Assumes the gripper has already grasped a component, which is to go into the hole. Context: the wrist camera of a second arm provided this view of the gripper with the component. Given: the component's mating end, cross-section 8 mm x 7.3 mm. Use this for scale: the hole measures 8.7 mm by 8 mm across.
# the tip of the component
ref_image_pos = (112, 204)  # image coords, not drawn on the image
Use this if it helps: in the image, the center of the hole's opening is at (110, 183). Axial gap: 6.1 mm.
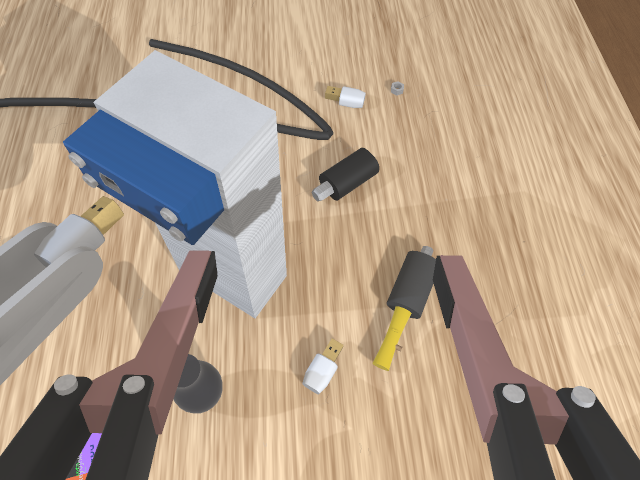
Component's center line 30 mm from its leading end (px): (49, 263)
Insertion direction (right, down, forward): [0.53, -0.73, 0.42]
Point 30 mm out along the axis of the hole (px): (49, 242)
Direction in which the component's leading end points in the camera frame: [0.50, -0.70, 0.51]
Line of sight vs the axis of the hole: 75.2°
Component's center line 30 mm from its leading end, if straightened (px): (50, 266)
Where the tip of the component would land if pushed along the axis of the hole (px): (124, 193)

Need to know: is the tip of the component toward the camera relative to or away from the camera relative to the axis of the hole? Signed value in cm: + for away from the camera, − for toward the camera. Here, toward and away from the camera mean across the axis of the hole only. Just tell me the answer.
-0.3

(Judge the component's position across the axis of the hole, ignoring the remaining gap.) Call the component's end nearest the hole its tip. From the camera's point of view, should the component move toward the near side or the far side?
Toward the far side.

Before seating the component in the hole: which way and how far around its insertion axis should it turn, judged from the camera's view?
clockwise 14.4°

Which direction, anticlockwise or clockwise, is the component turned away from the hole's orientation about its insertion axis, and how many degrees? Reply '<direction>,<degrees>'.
anticlockwise,14.4

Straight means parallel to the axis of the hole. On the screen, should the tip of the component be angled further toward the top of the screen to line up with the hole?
Yes

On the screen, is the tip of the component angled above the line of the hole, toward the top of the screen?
No

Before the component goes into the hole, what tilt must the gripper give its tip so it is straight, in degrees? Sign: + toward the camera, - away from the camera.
+5.6°

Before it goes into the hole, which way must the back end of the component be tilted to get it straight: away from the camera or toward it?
The back end must be tilted 5.6° away from the camera.
